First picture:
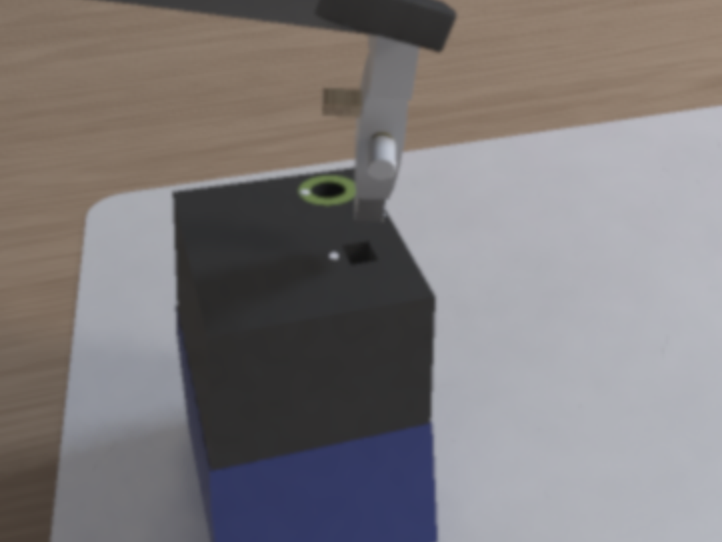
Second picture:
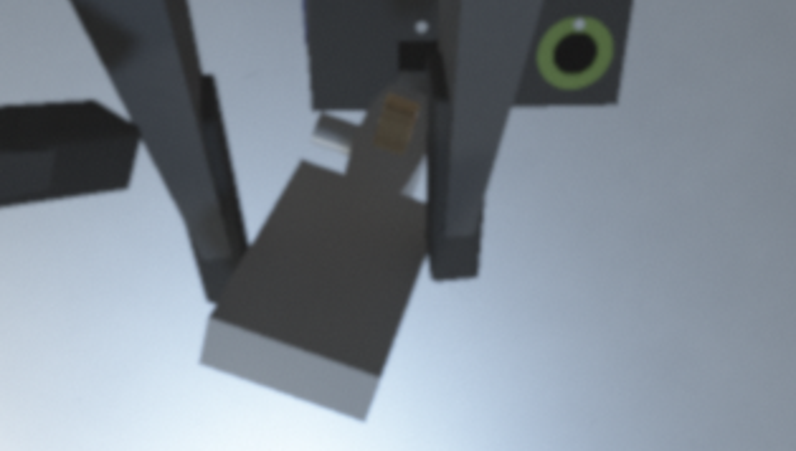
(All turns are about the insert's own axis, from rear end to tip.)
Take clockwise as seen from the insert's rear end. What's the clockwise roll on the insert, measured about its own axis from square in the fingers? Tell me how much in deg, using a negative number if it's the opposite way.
18
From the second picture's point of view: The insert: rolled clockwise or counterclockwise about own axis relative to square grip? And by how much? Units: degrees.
18° clockwise
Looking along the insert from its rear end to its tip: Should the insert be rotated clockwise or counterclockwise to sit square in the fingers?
counterclockwise
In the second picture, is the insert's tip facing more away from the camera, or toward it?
away
